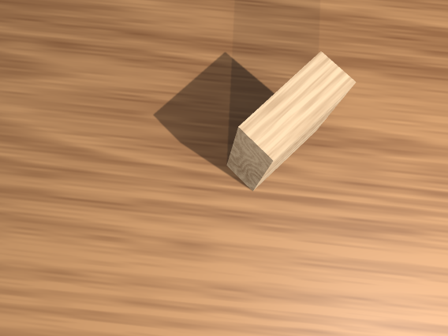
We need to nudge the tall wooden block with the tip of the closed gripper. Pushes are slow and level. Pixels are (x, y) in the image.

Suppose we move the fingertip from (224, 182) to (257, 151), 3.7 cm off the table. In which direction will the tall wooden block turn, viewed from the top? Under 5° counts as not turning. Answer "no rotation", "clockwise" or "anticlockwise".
no rotation
